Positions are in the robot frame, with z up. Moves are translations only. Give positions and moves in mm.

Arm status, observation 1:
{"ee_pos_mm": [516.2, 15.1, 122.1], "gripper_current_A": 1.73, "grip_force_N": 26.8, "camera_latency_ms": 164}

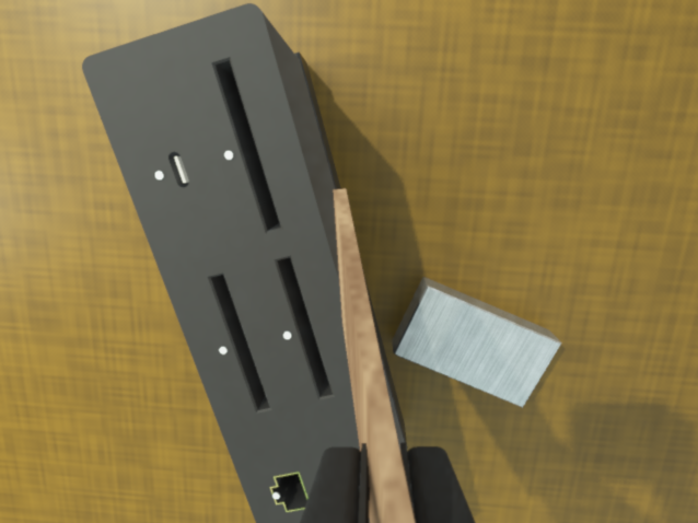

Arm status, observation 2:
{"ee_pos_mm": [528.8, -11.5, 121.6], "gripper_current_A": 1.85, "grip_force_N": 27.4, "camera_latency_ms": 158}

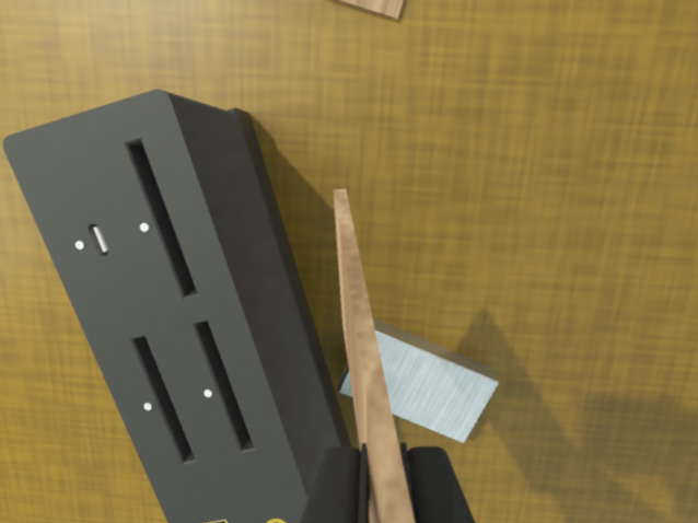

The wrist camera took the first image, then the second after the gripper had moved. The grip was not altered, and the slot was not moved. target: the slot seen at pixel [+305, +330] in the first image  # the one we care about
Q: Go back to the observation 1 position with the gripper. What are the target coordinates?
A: [516.2, 15.1, 122.1]

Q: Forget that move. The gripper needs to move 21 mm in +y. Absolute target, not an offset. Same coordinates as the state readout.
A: [528.8, 9.5, 121.6]
